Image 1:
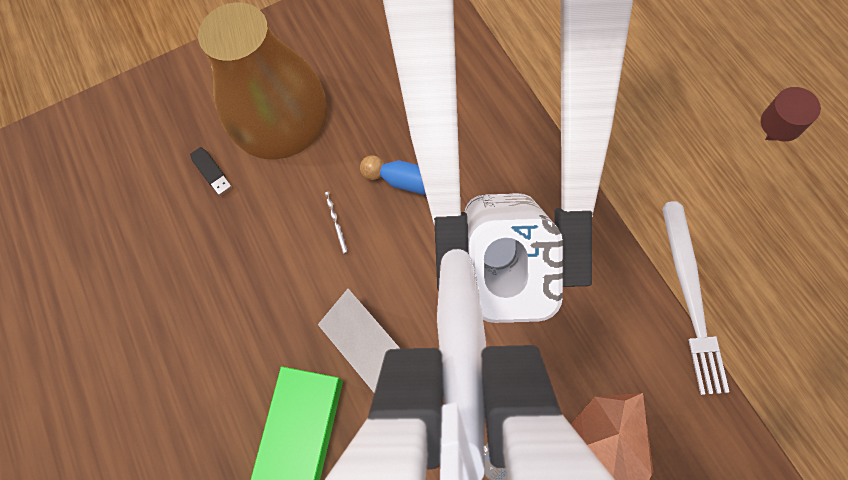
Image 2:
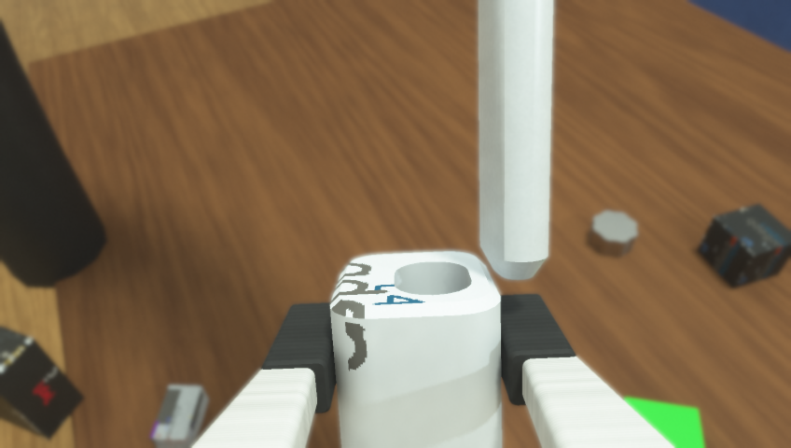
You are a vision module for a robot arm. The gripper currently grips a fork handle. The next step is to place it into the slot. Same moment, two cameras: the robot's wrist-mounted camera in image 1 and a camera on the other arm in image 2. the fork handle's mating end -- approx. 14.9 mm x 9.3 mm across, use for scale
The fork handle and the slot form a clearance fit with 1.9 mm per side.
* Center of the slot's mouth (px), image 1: (506, 268)
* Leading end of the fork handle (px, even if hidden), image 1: (459, 270)
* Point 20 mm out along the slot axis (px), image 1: (513, 288)
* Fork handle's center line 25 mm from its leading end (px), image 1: (460, 295)
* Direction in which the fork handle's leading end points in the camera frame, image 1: [0.04, -0.21, 0.98]
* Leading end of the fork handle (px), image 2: (512, 271)
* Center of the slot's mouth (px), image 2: (431, 276)
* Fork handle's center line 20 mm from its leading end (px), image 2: (513, 155)
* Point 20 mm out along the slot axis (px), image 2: (427, 161)
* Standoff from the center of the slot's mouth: 0.2 mm
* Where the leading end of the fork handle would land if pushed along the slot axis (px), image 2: (512, 273)
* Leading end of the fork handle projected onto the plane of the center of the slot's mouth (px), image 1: (459, 270)
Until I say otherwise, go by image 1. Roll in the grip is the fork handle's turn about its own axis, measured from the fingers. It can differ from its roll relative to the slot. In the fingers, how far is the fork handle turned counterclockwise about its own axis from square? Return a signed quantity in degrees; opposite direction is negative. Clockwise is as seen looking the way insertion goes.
12
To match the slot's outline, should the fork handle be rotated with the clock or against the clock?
with
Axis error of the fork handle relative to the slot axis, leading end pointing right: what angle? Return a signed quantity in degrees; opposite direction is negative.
1
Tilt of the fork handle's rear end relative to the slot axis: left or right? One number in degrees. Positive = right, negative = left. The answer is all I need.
-1
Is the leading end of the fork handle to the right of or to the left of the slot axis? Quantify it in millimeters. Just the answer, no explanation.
13.7 mm left
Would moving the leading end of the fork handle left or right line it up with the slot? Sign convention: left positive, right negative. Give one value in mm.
-13.7
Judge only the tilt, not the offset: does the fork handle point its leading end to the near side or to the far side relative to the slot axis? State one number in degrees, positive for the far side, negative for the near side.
1
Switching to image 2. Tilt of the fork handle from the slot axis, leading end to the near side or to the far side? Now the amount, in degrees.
1° to the far side
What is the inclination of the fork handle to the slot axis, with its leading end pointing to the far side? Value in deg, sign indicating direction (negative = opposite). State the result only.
1
